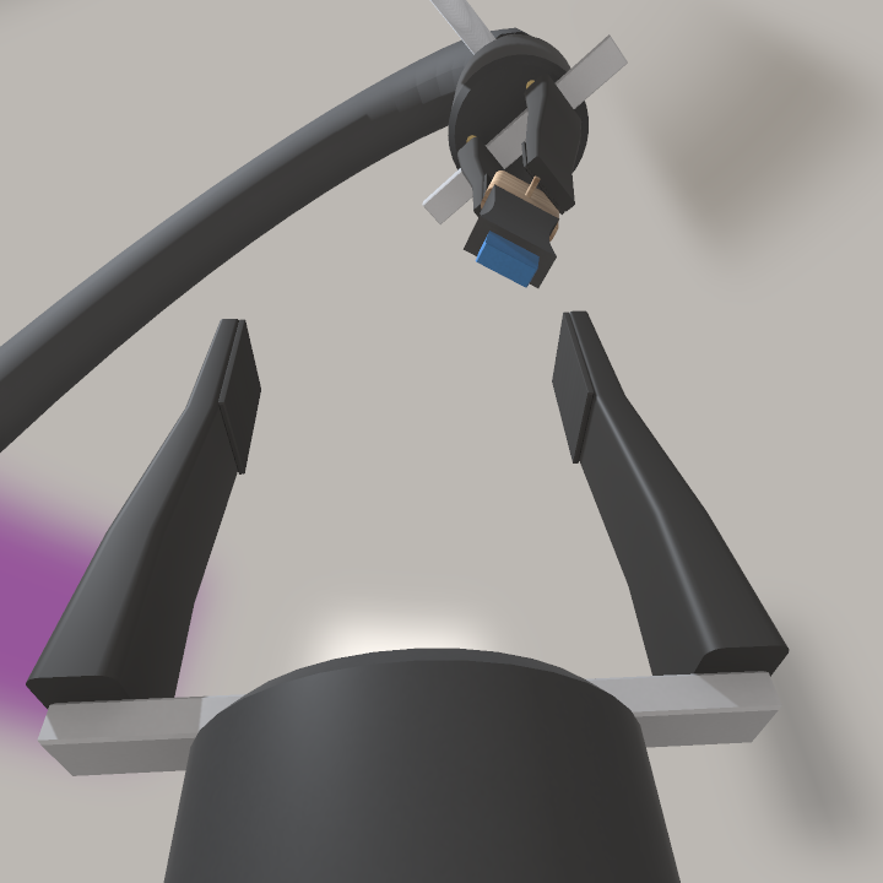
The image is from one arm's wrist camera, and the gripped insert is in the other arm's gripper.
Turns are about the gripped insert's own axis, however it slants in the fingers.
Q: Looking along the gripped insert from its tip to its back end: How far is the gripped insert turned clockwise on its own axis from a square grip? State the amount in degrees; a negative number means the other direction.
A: -24
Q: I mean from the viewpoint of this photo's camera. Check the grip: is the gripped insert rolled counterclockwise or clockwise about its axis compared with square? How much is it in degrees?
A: counterclockwise, 24°
